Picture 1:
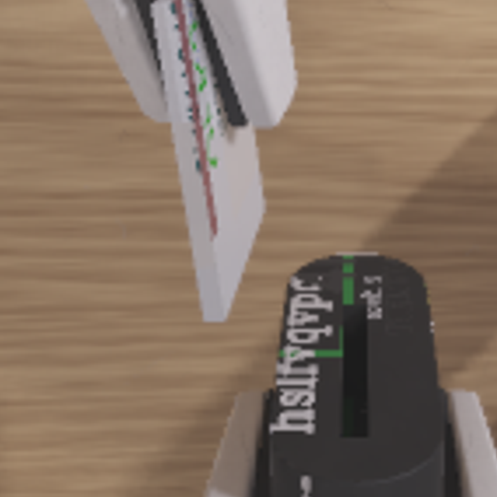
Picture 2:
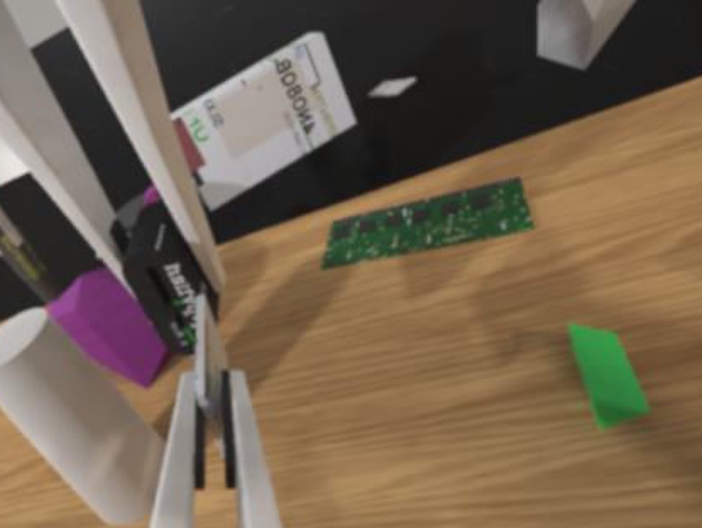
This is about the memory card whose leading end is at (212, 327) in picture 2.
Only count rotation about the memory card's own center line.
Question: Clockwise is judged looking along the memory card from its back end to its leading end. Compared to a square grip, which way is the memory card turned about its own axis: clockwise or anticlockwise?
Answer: anticlockwise
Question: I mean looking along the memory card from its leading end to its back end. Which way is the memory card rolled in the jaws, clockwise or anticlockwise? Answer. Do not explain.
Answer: clockwise
